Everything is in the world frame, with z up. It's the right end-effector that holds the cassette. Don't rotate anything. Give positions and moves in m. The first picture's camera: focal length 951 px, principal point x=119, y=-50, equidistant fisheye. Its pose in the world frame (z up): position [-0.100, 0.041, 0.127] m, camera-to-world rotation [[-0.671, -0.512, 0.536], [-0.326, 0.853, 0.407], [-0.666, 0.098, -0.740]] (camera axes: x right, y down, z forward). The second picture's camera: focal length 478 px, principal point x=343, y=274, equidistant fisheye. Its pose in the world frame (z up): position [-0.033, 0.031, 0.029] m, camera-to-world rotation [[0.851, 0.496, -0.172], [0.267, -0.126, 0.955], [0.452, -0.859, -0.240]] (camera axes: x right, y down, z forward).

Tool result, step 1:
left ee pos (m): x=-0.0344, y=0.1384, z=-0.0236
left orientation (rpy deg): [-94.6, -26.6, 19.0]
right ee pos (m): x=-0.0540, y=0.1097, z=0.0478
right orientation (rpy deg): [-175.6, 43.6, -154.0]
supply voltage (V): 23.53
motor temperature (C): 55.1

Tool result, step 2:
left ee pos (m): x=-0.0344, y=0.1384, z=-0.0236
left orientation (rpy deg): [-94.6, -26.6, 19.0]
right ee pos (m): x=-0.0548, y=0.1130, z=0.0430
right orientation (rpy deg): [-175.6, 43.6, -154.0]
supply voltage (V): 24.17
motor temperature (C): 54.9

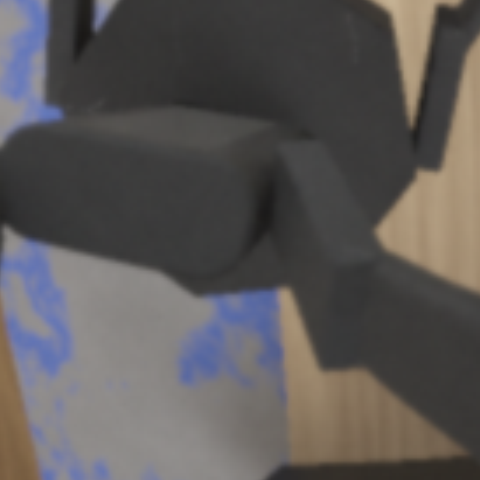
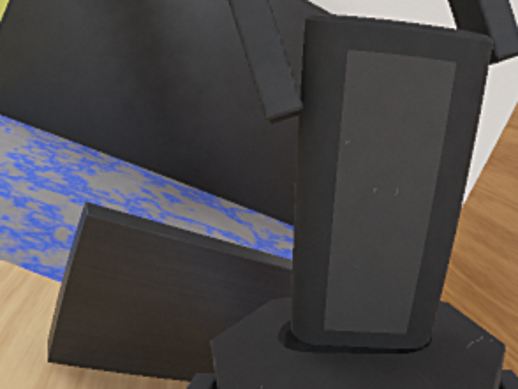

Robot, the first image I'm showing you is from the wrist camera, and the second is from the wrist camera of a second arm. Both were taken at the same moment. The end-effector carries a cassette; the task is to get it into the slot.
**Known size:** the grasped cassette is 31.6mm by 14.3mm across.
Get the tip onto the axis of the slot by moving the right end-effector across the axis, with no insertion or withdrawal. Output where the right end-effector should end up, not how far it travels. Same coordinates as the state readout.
x=-0.0568, y=0.1150, z=0.0426
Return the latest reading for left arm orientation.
[-94.6, -26.6, 19.0]
